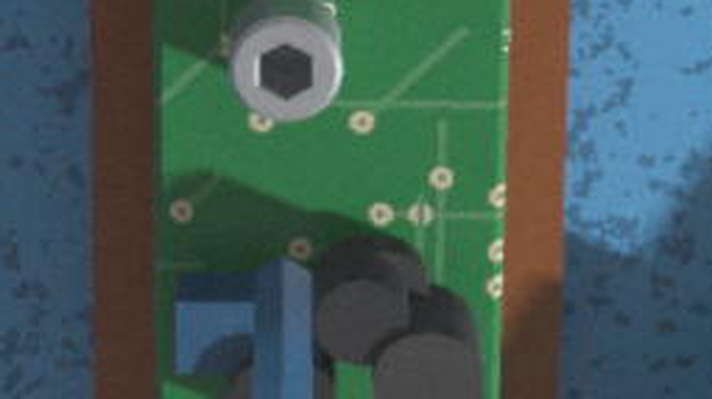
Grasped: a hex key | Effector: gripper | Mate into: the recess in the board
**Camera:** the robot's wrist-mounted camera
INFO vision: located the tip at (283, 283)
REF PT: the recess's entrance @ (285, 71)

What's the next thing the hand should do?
It's lined up and straight, so guide it straight in.
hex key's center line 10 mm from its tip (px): (282, 374)
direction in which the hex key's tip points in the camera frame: [0.03, -0.24, 0.97]
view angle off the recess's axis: 24 degrees
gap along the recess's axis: 30 mm
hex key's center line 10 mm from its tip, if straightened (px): (282, 374)
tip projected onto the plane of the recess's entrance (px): (283, 70)
